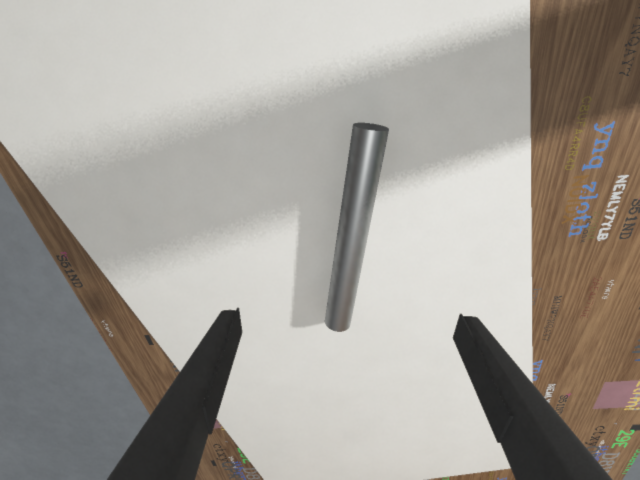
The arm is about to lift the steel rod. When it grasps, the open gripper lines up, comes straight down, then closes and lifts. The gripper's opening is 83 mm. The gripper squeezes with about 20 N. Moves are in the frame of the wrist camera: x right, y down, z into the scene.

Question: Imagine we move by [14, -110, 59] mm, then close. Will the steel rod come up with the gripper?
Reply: No
